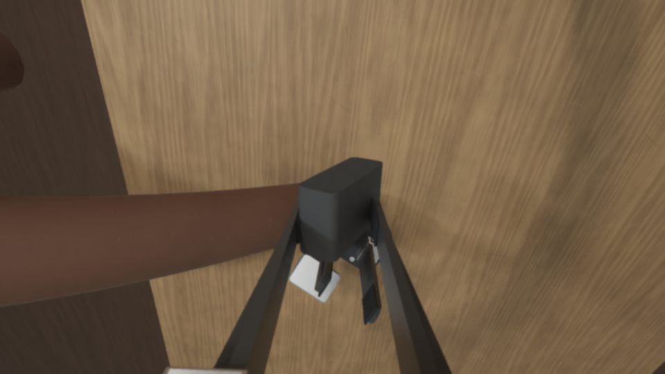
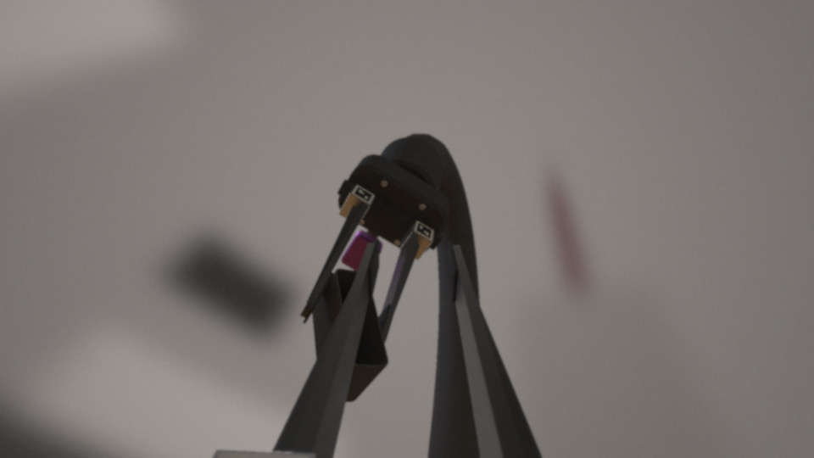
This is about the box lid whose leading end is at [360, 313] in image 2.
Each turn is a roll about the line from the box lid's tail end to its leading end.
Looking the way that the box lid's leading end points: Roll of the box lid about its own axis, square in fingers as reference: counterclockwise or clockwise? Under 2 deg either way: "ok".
clockwise

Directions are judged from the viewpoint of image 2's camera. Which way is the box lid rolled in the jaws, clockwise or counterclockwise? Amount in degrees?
counterclockwise, 28 deg

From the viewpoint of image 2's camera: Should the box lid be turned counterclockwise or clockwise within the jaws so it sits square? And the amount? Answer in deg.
clockwise, 28 deg

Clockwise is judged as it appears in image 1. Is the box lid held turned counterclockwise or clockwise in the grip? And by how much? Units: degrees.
clockwise, 28 deg
